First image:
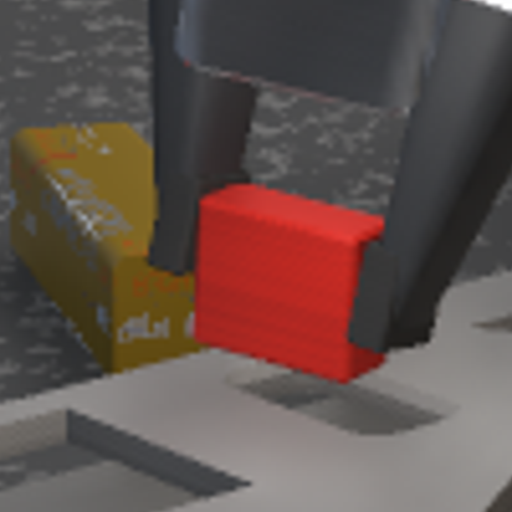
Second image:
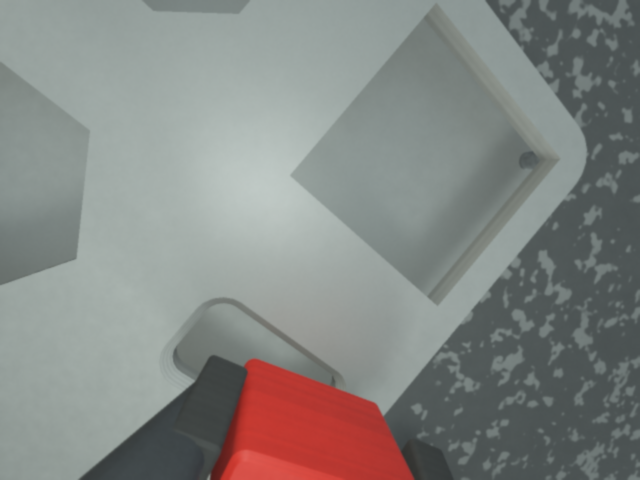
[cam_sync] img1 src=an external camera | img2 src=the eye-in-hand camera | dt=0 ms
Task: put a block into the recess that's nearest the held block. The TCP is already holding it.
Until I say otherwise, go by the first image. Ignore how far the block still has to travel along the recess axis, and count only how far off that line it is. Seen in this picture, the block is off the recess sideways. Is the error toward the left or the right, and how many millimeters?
Toward the left, 8.5 mm

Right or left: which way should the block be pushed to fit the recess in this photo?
It should be pushed to the right.

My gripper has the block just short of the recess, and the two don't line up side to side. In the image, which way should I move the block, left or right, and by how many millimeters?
Right, 8.5 mm

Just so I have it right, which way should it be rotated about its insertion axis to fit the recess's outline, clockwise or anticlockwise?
Clockwise

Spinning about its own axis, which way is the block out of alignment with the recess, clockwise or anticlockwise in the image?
It's out anticlockwise.

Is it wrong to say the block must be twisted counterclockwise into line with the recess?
Yes

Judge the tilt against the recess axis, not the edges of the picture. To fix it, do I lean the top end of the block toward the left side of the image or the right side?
Left side

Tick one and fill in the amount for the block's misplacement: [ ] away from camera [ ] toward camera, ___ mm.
Away from camera, 5.7 mm
